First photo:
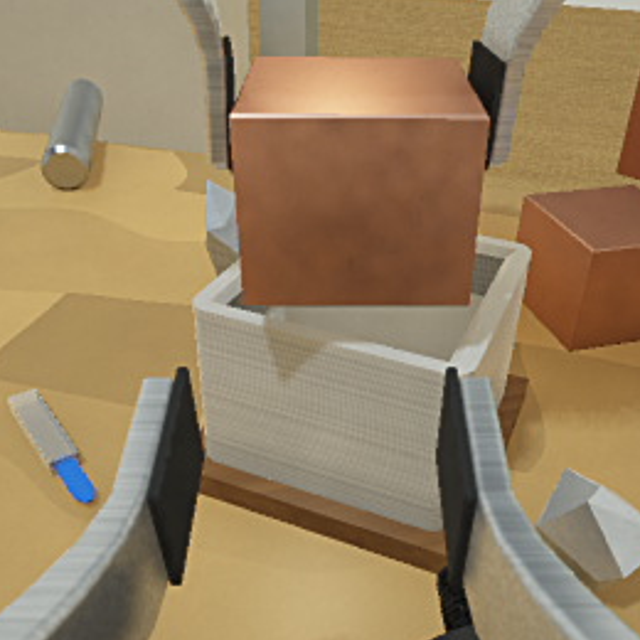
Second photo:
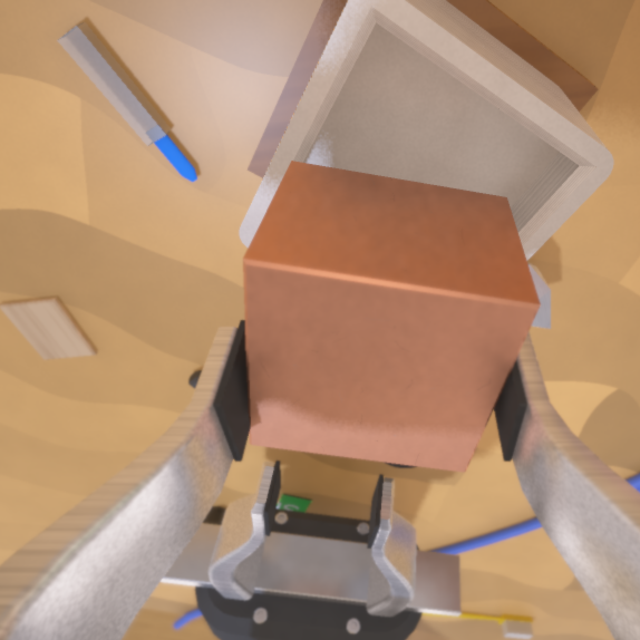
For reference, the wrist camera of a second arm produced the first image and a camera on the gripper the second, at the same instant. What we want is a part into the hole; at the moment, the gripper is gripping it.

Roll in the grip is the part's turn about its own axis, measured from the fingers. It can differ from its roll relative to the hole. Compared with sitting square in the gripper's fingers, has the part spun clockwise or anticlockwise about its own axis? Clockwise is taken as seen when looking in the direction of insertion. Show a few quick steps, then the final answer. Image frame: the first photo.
Across its leading end, its midline runs from (256, 257) to (452, 258)
Square in the fingers, that would run from (256, 264) to (449, 251)
So it's rolled about 9° clockwise
So: clockwise
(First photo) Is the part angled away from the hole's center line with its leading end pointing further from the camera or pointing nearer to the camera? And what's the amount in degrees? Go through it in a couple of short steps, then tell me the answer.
If it were straight, the part would be seen about 63° from end-on
It's seen about 64° from end-on
Its tail end leans 64 - 63 = 1° further from the camera, so its leading end points nearer to the camera
So: nearer, 1°
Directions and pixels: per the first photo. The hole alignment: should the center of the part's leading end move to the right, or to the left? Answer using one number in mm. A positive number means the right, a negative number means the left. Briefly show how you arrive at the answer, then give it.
Leading end at (354, 258), hole at (374, 273)
Gap along the axis ≈ 9.3 mm
Pushed straight in, it lands at (352, 297)
Its miss has a component of 19.8 px to the left
Scale that way ≈ 4.65 px/mm
Offset = 19.8 / 4.65 = 4.3 mm
So: 4.3
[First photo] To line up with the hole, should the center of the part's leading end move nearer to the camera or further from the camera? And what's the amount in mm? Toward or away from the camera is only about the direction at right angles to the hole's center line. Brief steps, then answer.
The first photo: leading end at (354, 258), hole at (374, 273)
The second photo: leading end at (384, 267), hole at (415, 204)
Let g be the gap along the axis, d the offset away from the first photo's camera, and s the offset to the right in the first photo
s ≈ -4.3 mm
In the first photo it looks 2.8 mm out along the axis: 0.88 g + 0.47 d + 0.01 s = 2.8
In the second photo it looks 12.8 mm out along the axis: 0.47 g - 0.85 d + 0.25 s = 12.8
Solving: g = 9.2 mm, d = -11.2 mm
So: further, 11.2 mm
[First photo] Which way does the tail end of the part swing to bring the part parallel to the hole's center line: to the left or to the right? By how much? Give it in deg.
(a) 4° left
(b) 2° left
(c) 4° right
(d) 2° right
d
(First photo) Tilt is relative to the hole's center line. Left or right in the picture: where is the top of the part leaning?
Left
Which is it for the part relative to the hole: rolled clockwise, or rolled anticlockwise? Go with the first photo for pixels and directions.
anticlockwise
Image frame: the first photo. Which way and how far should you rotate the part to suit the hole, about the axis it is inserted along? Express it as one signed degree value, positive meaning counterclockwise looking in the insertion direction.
-23°
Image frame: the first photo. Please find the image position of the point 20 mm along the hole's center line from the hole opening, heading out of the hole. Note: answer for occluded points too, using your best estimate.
(379, 187)
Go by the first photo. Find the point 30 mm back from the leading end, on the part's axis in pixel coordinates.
(357, 106)
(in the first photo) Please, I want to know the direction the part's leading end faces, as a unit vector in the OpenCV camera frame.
[-0.01, 0.83, 0.56]
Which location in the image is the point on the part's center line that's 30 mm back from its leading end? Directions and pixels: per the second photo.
(375, 367)
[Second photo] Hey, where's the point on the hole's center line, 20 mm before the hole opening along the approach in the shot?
(418, 256)
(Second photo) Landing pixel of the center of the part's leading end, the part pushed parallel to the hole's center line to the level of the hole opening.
(385, 244)
